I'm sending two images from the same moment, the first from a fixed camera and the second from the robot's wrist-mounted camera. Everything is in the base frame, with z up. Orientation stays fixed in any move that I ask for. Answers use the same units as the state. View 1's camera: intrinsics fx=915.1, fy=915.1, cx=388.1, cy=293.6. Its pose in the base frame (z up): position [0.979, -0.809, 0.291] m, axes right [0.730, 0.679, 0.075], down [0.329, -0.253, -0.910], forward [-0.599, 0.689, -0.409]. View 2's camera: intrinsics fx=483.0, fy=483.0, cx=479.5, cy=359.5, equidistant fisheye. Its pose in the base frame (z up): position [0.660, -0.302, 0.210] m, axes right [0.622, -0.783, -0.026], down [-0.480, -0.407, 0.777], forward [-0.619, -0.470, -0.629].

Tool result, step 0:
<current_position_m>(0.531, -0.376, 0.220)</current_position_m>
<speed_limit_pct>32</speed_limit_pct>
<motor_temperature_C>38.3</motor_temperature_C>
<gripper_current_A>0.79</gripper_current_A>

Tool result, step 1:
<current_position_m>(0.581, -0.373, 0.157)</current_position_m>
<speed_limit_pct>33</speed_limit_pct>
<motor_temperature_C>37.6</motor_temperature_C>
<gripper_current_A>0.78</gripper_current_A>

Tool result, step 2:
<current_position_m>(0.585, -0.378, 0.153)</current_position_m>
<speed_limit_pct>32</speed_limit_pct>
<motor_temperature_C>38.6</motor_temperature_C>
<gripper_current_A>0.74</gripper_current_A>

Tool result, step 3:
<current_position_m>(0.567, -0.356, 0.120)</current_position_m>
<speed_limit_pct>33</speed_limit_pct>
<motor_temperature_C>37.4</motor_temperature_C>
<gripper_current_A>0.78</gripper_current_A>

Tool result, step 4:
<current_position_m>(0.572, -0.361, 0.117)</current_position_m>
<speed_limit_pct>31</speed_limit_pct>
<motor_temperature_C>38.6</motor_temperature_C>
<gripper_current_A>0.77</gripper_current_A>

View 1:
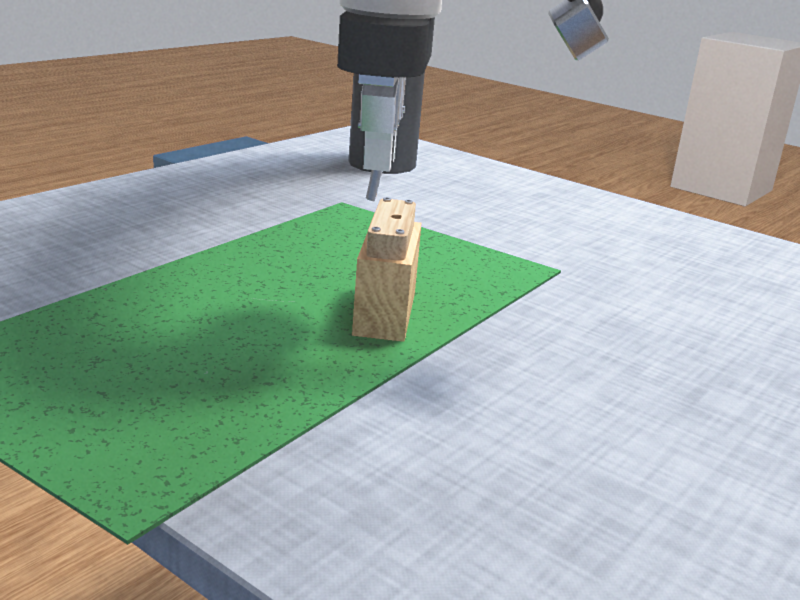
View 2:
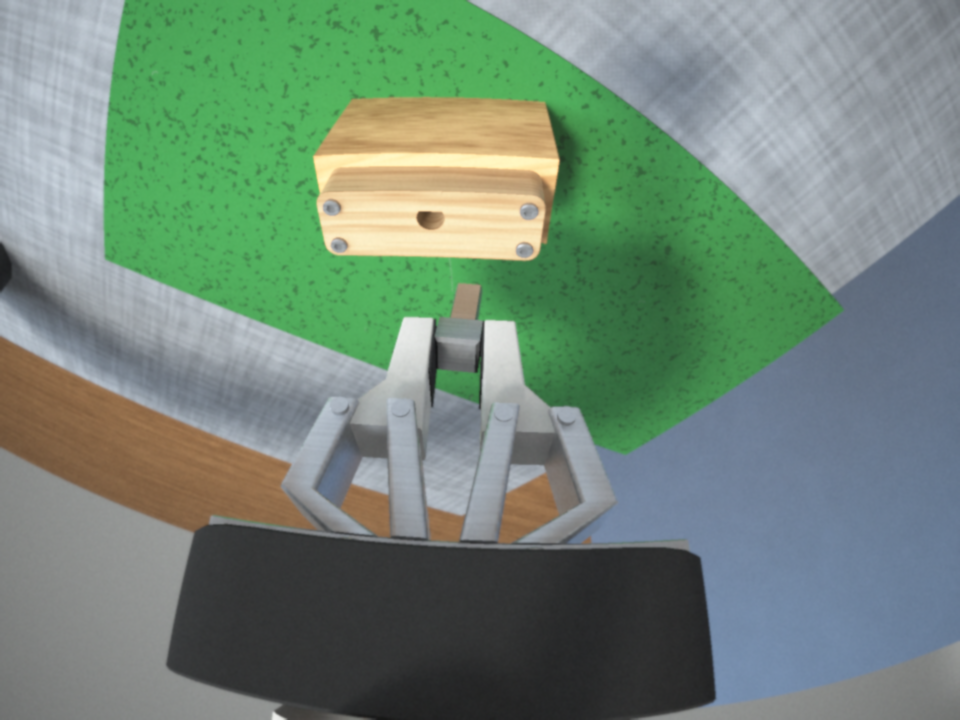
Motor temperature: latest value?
38.6 C
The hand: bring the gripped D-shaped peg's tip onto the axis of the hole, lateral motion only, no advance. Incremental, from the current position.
(0.006, 0.022, 0.000)
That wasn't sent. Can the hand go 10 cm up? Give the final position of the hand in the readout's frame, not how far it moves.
(0.572, -0.361, 0.217)
